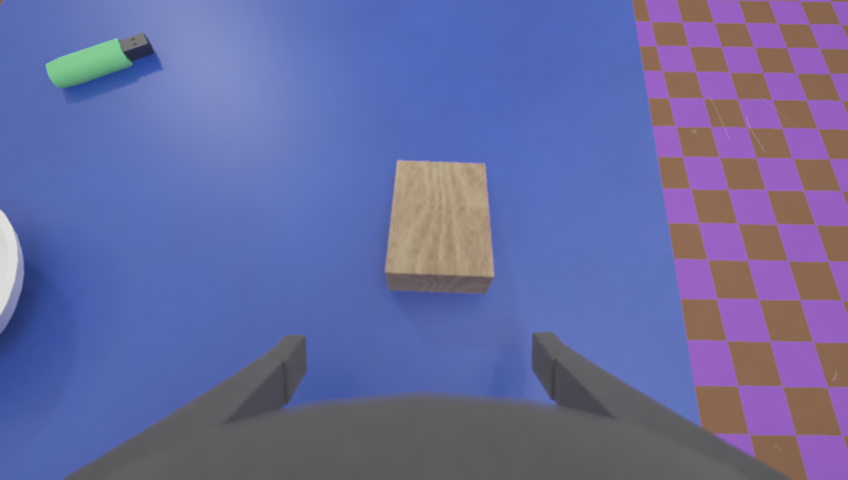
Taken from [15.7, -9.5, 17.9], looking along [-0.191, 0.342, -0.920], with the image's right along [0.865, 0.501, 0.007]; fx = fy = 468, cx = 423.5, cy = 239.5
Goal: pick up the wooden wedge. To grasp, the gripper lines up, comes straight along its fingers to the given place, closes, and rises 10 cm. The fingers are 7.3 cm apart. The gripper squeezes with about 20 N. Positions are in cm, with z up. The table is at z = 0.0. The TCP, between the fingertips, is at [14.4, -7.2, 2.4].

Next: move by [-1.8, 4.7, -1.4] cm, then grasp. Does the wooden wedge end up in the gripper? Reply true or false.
true

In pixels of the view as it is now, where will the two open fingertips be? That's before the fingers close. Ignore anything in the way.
[347, 230] and [532, 229]

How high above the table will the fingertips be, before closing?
1.0 cm

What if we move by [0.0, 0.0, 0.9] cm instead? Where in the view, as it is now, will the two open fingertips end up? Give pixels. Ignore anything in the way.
[300, 348] and [537, 346]

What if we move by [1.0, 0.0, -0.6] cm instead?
[334, 371] and [553, 368]

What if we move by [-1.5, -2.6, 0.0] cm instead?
[219, 401] and [453, 397]
